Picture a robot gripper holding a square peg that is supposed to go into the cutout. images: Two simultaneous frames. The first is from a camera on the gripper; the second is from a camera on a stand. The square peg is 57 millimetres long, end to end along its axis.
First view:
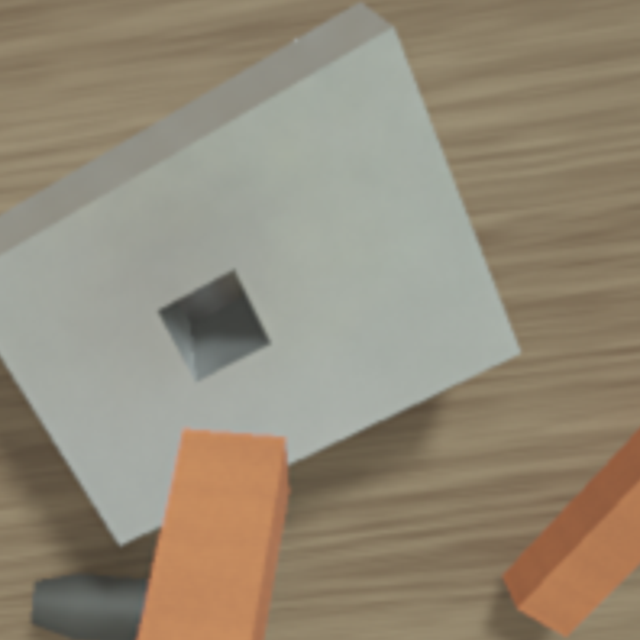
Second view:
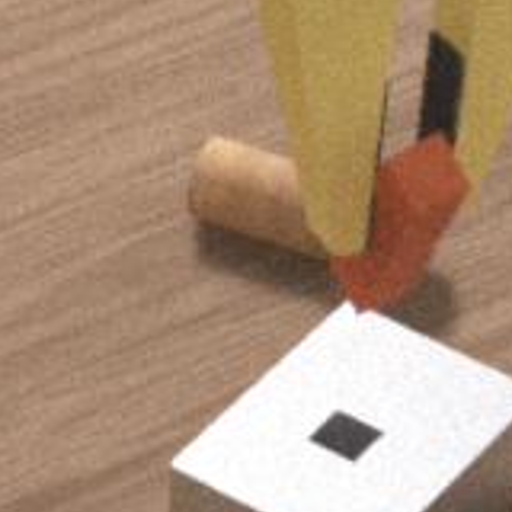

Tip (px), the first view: (237, 461)
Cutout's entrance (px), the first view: (214, 327)
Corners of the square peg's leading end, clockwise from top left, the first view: (182, 428), (286, 436), (288, 492), (192, 483)
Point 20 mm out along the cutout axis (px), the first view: (223, 388)
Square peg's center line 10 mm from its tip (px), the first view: (220, 549)
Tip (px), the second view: (368, 279)
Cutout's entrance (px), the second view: (345, 436)
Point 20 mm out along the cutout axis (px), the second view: (355, 350)
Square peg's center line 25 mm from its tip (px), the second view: (393, 235)
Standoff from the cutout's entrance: 36.3 mm
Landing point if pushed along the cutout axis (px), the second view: (350, 438)
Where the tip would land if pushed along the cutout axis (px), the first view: (218, 334)

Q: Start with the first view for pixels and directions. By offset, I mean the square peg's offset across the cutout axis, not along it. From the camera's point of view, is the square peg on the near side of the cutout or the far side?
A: The far side.

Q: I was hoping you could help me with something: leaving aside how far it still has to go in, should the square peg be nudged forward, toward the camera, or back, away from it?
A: forward

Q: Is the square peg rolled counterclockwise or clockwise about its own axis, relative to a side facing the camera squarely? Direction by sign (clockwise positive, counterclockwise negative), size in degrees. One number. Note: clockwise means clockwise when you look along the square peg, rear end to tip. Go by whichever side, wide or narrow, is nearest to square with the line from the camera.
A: -9.4

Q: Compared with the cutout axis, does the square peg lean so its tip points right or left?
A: Right

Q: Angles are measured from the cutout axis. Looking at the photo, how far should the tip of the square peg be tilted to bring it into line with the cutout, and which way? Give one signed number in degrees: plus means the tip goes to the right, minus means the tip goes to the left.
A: -16.0°

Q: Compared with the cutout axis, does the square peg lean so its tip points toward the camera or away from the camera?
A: Toward

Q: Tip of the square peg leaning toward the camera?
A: Yes

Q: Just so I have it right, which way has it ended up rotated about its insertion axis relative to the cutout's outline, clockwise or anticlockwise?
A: Clockwise

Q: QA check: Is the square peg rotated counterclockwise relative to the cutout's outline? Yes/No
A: No

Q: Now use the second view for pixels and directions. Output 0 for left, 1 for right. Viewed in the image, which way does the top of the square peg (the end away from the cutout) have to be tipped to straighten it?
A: 0

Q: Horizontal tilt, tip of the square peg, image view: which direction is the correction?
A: Right
